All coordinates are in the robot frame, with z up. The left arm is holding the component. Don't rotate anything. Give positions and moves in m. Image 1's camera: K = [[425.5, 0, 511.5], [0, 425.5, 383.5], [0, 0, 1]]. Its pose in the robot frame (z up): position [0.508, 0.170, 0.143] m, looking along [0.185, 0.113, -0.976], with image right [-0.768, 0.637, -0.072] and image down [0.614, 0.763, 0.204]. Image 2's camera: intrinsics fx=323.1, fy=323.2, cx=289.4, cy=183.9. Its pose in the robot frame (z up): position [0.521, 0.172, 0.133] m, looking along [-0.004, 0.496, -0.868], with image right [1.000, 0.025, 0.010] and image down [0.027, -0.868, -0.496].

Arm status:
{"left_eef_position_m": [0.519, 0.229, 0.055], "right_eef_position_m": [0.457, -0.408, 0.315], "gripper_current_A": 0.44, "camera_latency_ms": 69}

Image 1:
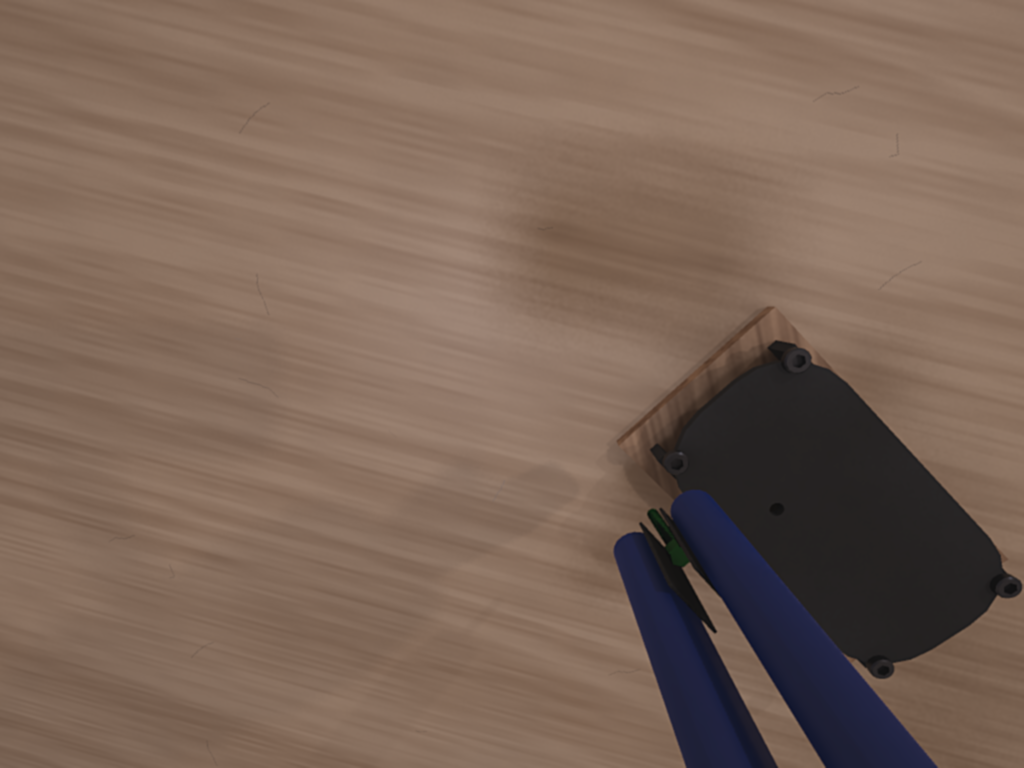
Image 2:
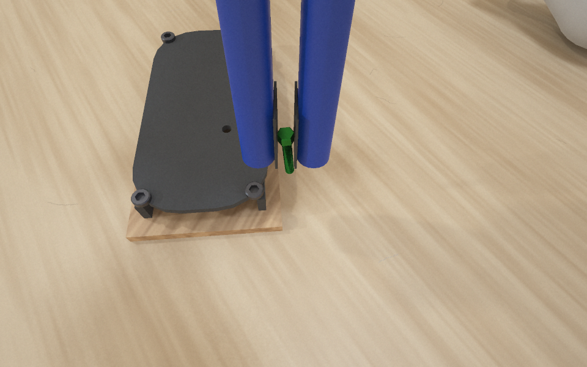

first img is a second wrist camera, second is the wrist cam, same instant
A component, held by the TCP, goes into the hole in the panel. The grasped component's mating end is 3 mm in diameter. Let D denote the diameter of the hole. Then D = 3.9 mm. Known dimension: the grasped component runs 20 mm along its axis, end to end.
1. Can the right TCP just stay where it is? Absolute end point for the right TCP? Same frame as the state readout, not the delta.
[0.457, -0.408, 0.315]
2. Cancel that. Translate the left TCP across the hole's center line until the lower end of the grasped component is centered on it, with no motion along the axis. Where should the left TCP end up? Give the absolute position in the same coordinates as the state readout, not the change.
[0.493, 0.255, 0.055]
